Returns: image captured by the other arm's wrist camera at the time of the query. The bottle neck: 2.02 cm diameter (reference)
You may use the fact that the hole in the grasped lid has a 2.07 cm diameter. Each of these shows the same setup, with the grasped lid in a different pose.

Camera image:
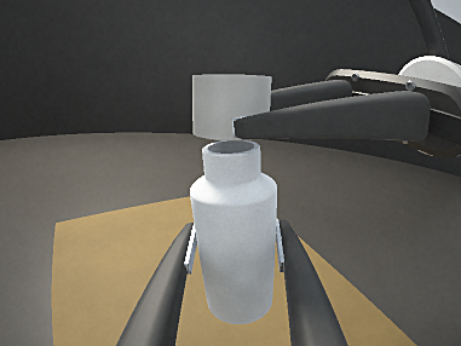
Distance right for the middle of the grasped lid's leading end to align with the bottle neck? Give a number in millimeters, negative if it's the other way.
-0.1

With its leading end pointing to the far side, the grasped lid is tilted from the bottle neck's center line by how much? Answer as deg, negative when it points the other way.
-1
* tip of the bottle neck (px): (231, 146)
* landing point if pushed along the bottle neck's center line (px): (231, 146)
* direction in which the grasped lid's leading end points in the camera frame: [-0.03, 0.86, 0.51]

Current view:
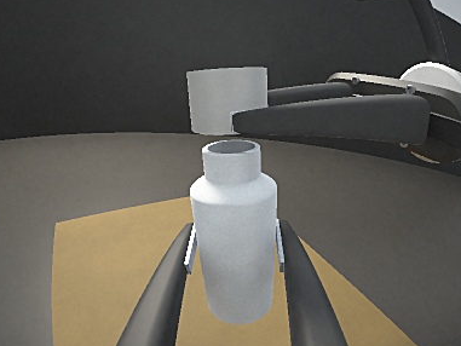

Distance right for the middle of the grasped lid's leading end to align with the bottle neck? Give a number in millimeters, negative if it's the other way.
0.0

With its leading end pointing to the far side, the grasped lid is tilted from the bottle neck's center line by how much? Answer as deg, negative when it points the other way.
0
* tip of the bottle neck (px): (231, 146)
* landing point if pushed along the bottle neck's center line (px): (231, 146)
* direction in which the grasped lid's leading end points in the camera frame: [0.04, 0.85, 0.53]

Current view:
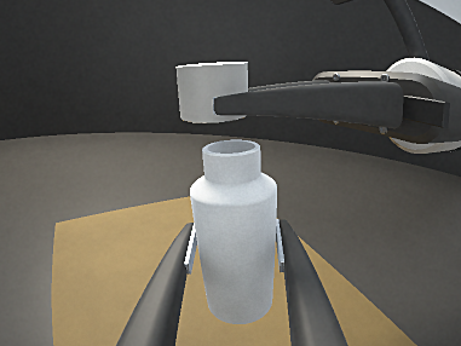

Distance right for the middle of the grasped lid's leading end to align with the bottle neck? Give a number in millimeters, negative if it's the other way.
5.3

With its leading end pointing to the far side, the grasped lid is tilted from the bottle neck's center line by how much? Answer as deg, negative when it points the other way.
4
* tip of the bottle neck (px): (231, 146)
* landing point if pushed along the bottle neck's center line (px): (216, 139)
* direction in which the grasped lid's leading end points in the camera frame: [0.02, 0.81, 0.59]
